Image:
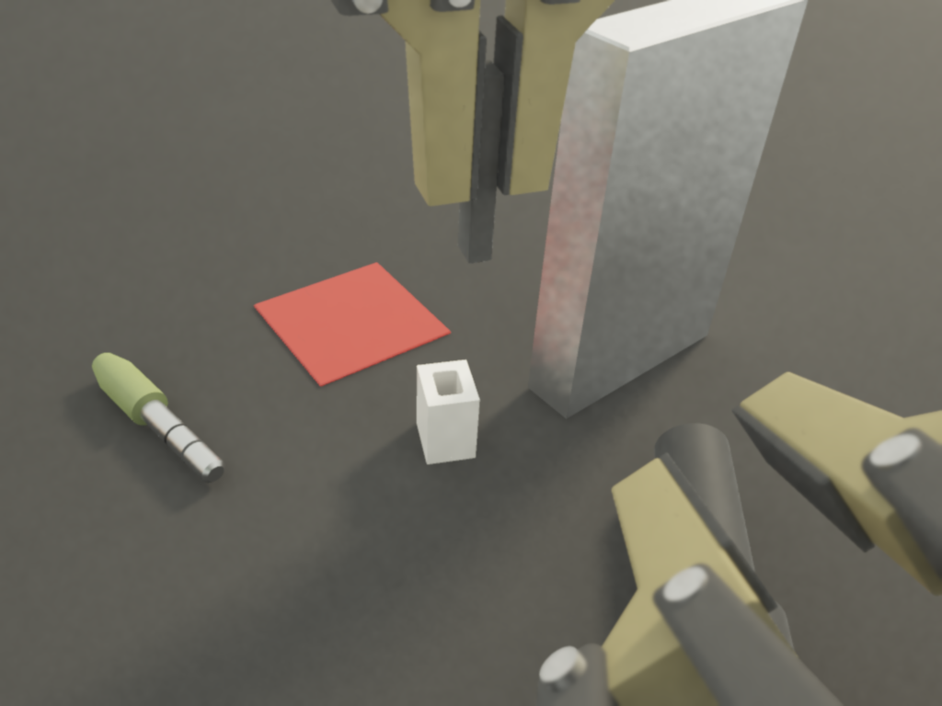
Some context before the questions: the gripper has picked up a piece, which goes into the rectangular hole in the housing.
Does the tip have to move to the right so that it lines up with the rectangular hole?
No
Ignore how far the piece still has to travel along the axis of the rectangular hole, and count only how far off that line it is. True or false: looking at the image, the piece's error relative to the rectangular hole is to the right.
True
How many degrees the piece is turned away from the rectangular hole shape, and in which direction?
7° counterclockwise
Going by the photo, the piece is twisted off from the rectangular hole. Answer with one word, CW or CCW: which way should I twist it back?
CW
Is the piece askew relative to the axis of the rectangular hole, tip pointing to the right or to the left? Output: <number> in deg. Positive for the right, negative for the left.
0
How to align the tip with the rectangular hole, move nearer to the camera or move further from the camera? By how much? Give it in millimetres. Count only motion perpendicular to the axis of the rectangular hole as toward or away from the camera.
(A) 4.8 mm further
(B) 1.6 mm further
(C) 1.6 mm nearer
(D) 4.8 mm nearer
C
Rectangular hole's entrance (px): [447, 382]
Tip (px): [474, 253]
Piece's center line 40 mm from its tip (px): [484, 71]
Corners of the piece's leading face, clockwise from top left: [457, 245], [479, 242], [492, 260], [468, 264]
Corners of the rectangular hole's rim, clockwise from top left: [431, 372], [456, 369], [464, 392], [438, 396]
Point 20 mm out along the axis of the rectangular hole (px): [450, 317]
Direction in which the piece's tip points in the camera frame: [-0.05, 0.76, 0.65]
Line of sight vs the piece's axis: 56°
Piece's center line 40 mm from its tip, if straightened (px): [485, 71]
